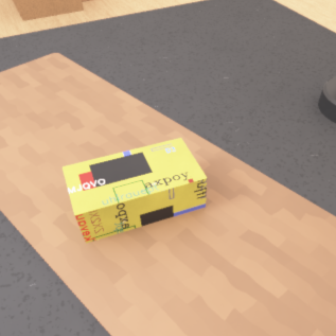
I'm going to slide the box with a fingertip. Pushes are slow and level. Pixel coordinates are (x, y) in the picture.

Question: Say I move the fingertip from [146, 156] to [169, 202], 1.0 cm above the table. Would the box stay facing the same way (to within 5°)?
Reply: No.
